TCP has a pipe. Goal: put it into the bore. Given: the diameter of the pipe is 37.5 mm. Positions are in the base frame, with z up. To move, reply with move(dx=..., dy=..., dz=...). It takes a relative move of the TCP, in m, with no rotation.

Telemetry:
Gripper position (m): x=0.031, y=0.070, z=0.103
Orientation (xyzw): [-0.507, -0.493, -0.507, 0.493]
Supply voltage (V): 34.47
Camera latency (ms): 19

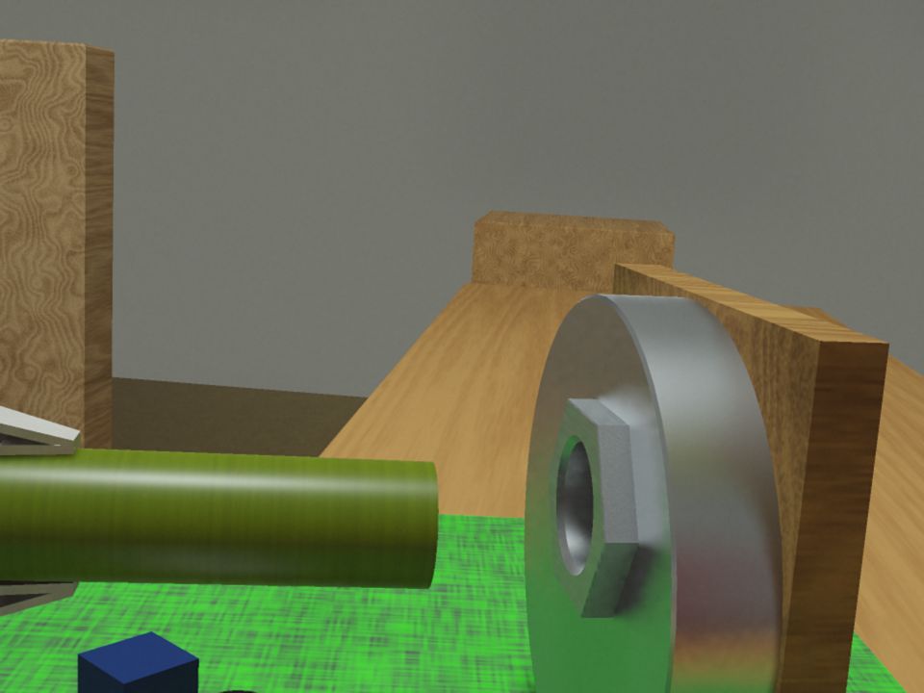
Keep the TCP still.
move(dx=0.000, dy=0.000, dz=0.000)
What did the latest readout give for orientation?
[-0.507, -0.493, -0.507, 0.493]
